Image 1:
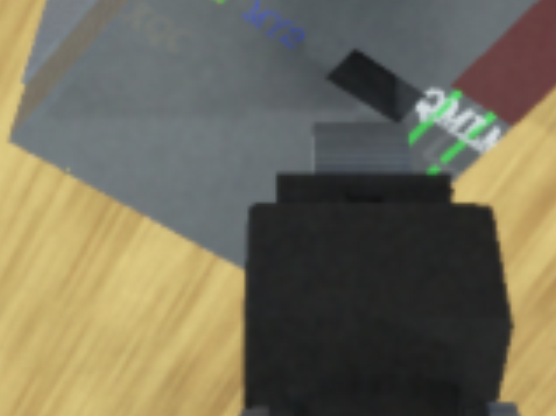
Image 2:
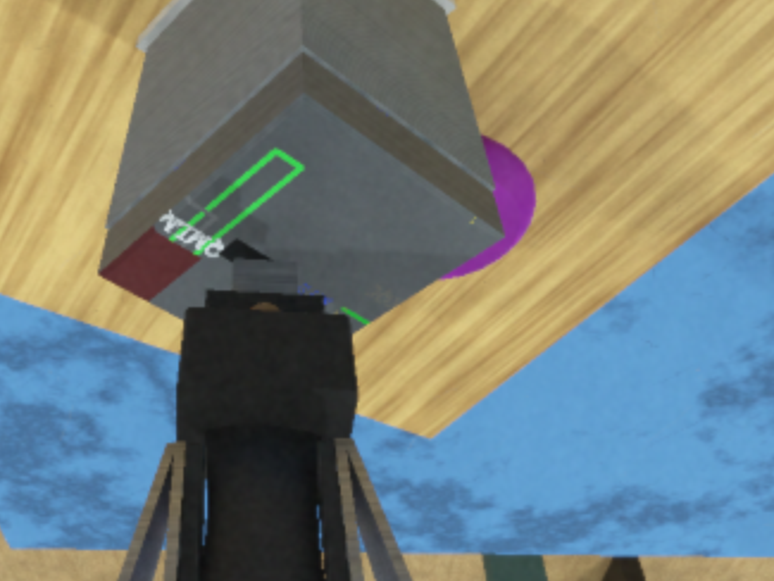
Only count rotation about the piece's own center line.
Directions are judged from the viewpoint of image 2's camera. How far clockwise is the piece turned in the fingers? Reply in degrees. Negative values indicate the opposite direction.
+4
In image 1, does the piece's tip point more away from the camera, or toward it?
away
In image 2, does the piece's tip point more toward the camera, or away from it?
away
